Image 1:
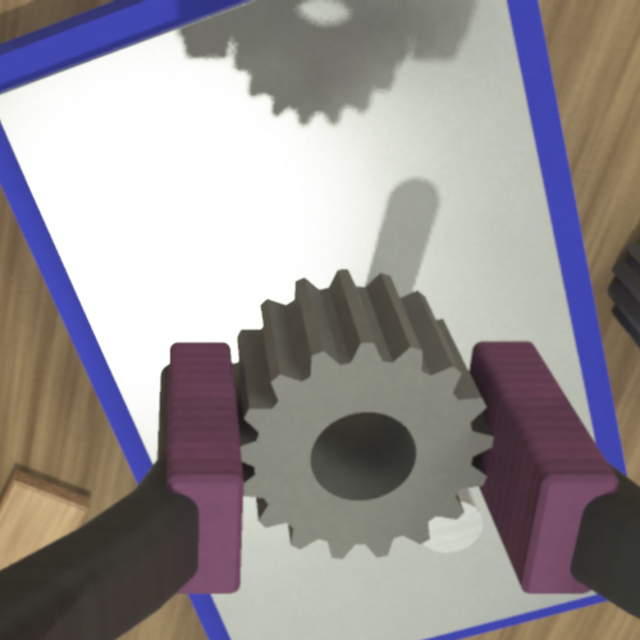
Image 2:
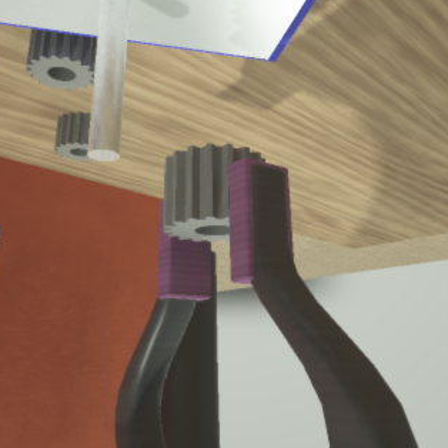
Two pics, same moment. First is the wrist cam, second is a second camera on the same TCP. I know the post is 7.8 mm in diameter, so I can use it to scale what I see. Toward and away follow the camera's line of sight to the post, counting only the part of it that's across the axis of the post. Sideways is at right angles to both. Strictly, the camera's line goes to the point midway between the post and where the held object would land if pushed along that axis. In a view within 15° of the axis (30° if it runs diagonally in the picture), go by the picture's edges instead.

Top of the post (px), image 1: (450, 527)
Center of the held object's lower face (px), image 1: (340, 373)
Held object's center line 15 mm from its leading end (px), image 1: (360, 447)
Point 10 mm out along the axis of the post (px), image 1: (469, 580)
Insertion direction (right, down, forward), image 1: [0.00, -0.49, 0.87]
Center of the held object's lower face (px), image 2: (215, 163)
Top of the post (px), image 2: (103, 155)
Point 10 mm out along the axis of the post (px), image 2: (100, 194)
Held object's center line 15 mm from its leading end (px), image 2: (216, 223)
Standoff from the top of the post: 2.3 mm
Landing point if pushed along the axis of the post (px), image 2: (215, 154)
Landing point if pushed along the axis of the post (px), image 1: (337, 363)
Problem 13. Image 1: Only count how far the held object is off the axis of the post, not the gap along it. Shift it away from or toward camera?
Away
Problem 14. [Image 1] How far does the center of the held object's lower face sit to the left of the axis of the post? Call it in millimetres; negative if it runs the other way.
6.5
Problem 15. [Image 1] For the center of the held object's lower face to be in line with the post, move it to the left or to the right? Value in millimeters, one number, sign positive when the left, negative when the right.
-6.5
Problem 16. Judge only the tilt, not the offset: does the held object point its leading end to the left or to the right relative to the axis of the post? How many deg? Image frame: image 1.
0°
